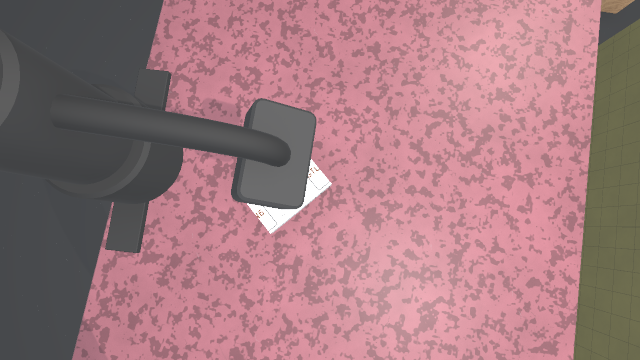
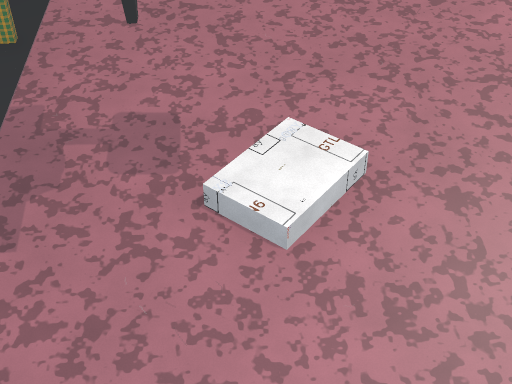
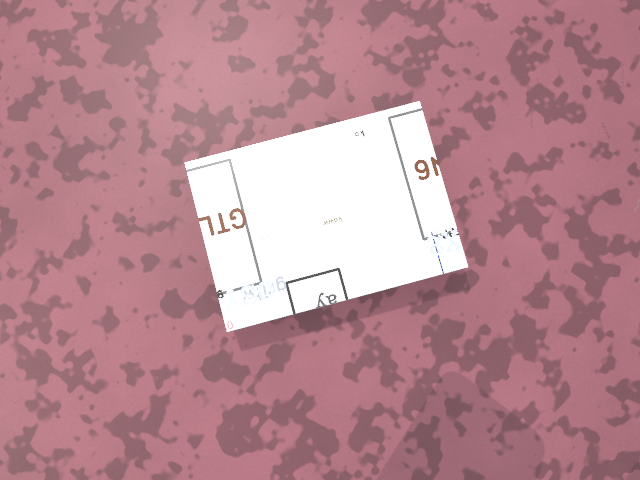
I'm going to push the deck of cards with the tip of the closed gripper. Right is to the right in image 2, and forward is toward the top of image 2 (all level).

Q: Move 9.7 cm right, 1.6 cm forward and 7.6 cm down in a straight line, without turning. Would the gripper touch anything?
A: No.
